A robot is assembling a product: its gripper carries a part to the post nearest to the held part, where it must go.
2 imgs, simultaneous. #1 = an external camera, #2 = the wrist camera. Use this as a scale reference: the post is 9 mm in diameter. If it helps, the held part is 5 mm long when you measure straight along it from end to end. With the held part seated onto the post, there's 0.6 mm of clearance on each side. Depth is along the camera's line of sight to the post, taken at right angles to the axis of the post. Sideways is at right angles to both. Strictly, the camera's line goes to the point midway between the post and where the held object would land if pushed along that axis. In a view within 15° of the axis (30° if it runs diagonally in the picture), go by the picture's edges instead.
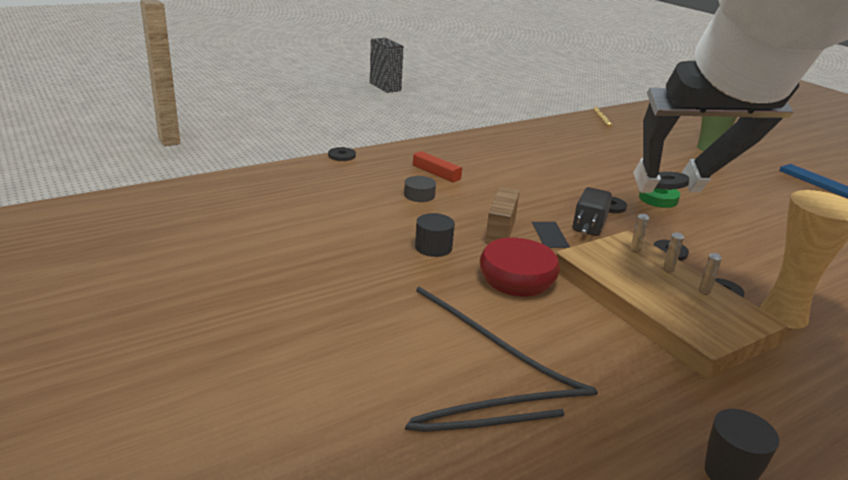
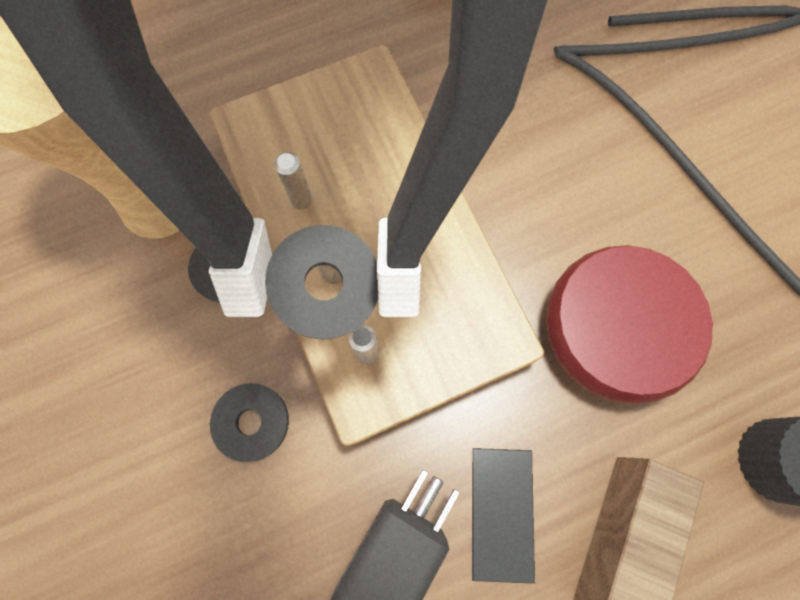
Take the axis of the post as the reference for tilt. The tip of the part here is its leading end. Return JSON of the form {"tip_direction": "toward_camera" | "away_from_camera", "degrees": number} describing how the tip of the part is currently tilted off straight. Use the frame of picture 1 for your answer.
{"tip_direction": "toward_camera", "degrees": 3}

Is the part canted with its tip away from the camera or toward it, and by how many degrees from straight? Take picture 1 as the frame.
Tip toward the camera, 3°

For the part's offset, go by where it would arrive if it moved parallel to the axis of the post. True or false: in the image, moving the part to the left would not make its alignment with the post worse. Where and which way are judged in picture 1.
True

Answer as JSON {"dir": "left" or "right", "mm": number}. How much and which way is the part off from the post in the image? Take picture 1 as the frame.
{"dir": "right", "mm": 11.5}

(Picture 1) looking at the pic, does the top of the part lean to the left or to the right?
left

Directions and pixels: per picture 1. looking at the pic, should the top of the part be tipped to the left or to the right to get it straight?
right

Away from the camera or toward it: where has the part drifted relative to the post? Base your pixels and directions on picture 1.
Toward it
